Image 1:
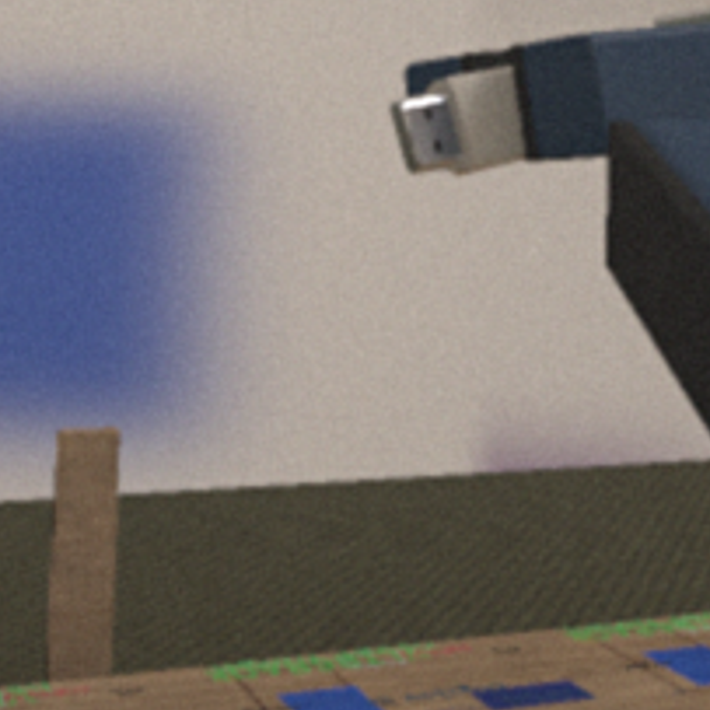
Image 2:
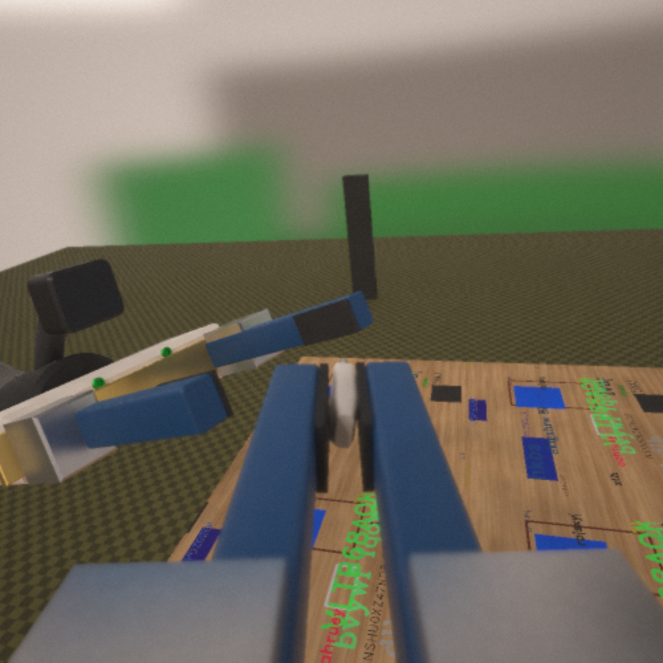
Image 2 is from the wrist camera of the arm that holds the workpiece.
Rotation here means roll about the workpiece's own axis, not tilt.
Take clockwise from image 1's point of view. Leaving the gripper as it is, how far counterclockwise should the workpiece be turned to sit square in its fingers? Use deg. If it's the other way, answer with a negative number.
-8
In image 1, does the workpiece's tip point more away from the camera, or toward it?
toward
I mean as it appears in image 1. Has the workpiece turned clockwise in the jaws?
no
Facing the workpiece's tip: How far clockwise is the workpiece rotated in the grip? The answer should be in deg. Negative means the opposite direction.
-8
